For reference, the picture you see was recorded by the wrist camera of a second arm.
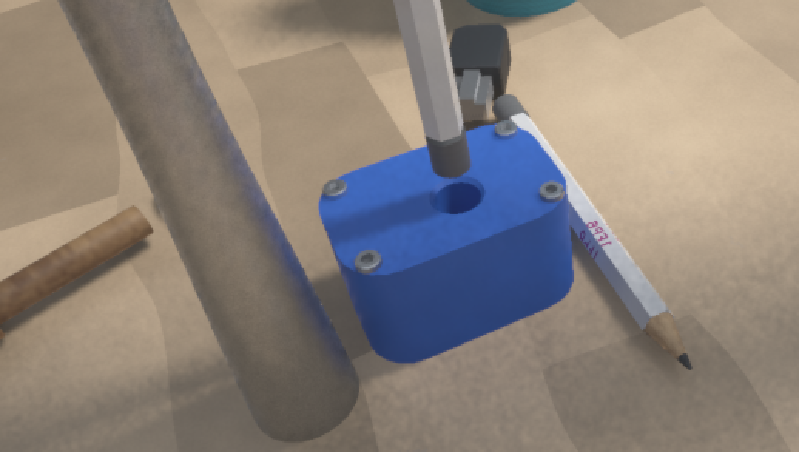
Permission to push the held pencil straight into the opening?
Yes. It's lined up and straight, so slide it straight in.
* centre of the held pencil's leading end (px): (452, 168)
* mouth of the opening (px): (457, 194)
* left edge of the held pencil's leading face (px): (437, 171)
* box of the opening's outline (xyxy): [433, 179, 480, 211]
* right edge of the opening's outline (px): (480, 190)
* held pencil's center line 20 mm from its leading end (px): (437, 97)
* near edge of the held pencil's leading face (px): (454, 178)
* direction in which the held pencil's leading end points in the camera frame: [0.04, 0.70, 0.71]
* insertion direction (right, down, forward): [0.04, 0.70, 0.71]
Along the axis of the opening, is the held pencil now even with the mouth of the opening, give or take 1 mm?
no
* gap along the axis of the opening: 9 mm
